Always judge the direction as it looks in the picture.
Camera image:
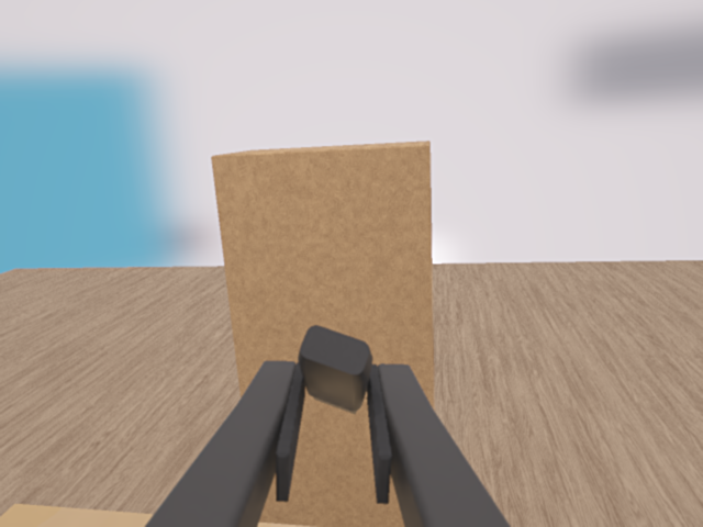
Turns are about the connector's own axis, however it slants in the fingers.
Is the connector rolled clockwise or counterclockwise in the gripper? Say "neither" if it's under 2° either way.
clockwise

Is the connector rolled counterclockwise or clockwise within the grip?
clockwise
